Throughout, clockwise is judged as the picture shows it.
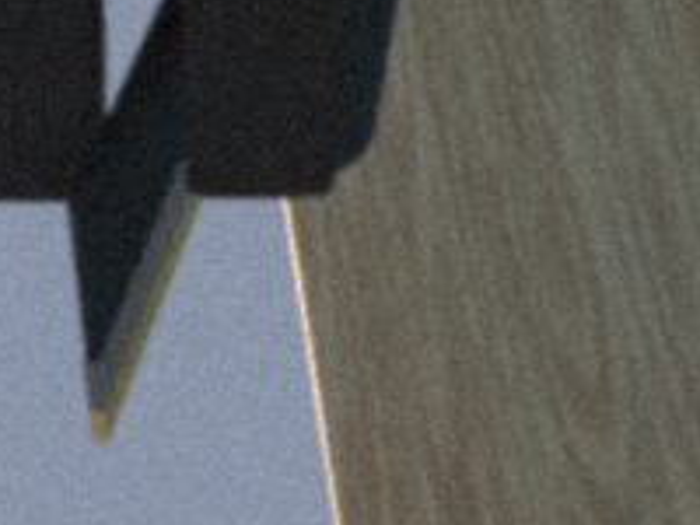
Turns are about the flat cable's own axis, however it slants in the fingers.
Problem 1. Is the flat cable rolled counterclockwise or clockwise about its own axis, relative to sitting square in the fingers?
clockwise
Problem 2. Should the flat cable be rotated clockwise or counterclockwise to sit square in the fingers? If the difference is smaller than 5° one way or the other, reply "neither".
counterclockwise
